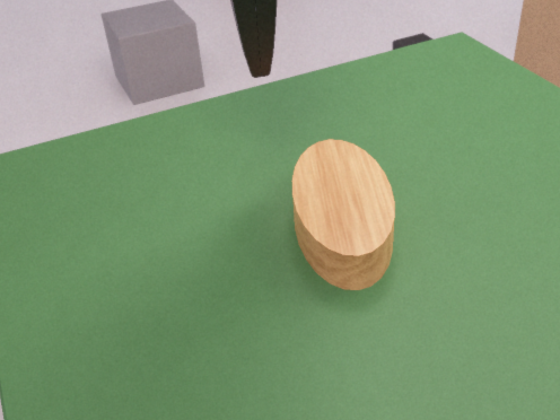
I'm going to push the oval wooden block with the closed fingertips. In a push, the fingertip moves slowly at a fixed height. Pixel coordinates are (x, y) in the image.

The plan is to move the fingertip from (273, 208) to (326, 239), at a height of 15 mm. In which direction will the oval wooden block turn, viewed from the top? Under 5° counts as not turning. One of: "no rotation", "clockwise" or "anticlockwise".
anticlockwise
